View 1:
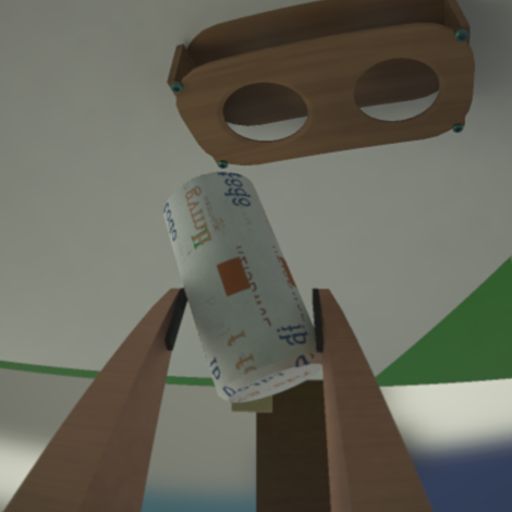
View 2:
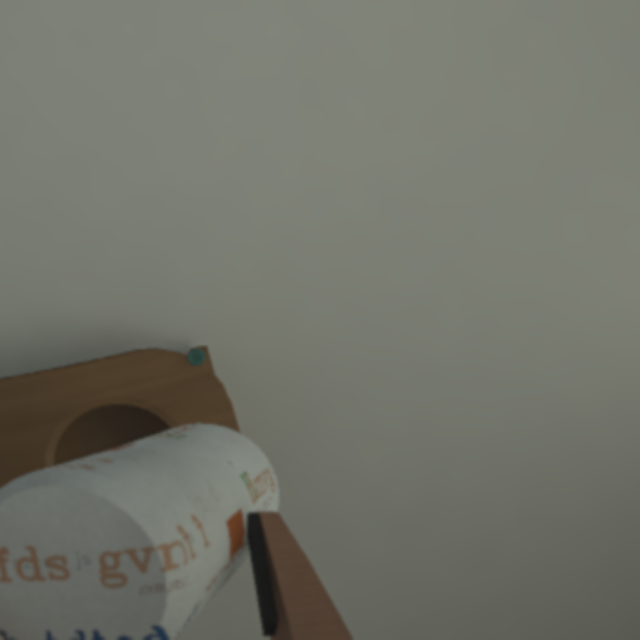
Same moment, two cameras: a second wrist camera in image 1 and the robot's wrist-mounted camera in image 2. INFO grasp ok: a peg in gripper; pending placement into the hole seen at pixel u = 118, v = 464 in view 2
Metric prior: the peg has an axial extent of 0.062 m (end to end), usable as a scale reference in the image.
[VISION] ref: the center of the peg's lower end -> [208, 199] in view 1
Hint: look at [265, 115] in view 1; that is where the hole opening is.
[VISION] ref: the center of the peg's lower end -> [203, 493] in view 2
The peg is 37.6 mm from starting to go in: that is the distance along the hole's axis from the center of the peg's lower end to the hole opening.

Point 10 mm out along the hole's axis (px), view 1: [264, 135]
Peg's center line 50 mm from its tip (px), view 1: [259, 342]
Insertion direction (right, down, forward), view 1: [-0.01, -0.89, 0.46]
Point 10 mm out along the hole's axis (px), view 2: [117, 470]
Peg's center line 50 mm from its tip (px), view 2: [103, 557]
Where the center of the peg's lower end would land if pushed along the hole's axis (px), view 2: [191, 465]
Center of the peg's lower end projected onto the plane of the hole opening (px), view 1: [217, 116]

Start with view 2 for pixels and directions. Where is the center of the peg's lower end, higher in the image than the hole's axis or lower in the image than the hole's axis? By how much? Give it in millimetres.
Lower, 1 mm

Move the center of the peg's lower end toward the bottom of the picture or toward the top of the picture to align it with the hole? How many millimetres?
Up, 1 mm

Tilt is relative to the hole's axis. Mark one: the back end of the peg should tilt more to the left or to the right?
right

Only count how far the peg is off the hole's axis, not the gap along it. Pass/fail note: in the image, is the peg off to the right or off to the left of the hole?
Off to the right

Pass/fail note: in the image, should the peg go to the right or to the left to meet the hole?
To the left
